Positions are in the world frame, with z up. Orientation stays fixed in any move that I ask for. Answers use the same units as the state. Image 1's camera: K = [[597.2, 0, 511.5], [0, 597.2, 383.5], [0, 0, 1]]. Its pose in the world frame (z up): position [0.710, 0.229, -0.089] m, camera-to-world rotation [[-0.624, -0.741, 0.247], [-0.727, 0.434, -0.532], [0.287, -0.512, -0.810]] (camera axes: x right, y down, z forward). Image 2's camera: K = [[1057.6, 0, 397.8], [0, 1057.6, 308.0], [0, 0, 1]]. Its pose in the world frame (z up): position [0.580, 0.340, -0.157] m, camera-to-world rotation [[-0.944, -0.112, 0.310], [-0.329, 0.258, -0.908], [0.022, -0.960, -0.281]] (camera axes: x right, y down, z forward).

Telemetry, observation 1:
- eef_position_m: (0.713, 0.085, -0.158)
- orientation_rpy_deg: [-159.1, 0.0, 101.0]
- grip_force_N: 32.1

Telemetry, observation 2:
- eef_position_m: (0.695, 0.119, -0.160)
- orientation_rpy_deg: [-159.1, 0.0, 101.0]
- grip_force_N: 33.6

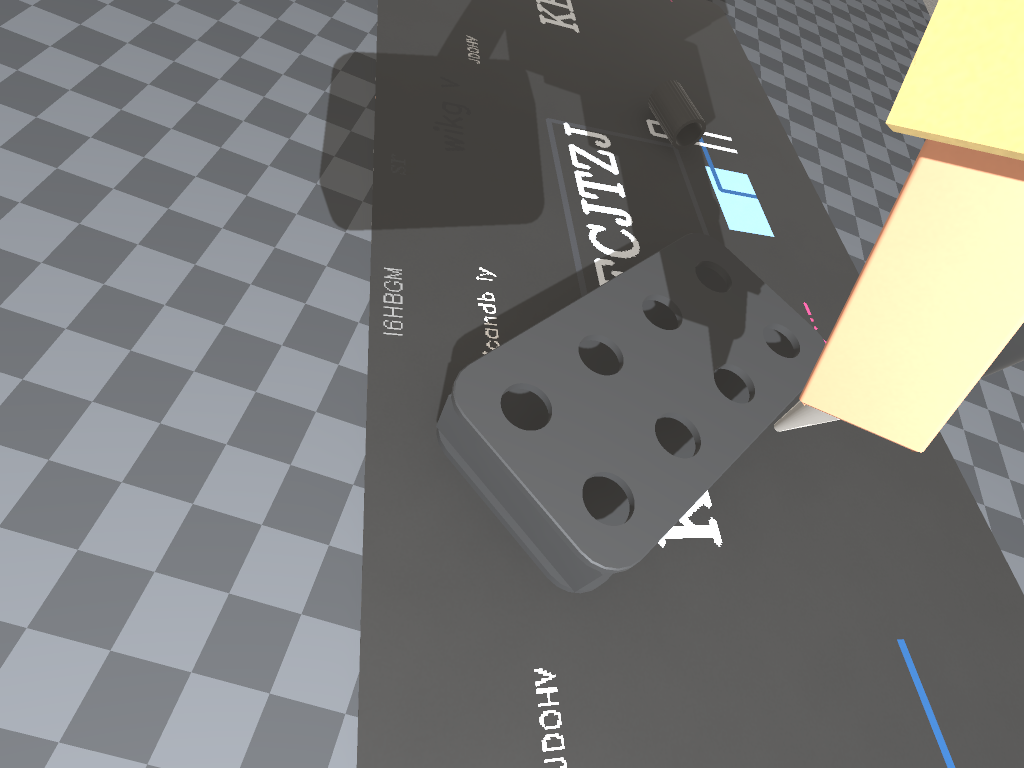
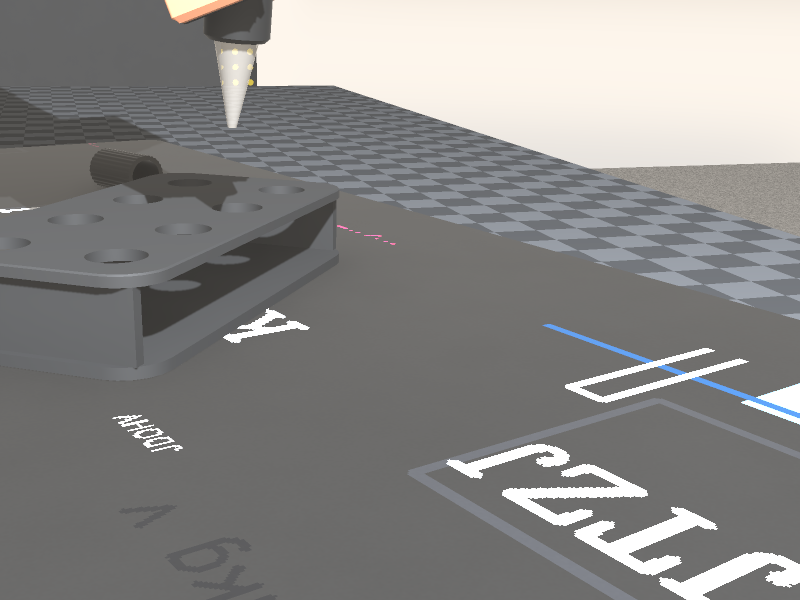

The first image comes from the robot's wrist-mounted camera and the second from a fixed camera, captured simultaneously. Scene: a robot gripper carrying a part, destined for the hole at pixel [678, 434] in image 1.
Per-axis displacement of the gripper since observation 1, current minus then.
(-0.018, 0.034, -0.002)

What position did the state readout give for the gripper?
(0.695, 0.119, -0.160)

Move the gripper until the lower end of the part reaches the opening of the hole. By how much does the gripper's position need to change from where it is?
(0.013, 0.001, -0.025)

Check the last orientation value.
[-159.1, 0.0, 101.0]
